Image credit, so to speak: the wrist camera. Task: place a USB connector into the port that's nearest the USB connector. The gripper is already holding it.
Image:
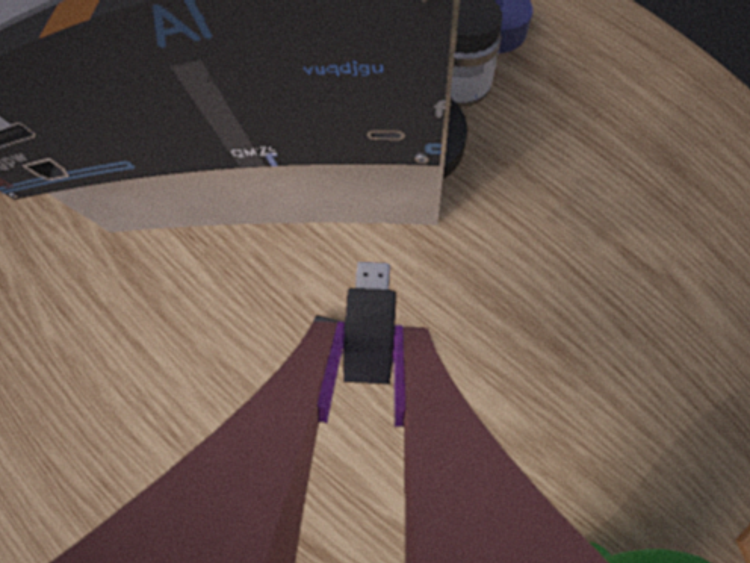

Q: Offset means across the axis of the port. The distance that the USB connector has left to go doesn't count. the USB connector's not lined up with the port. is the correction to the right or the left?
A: to the right
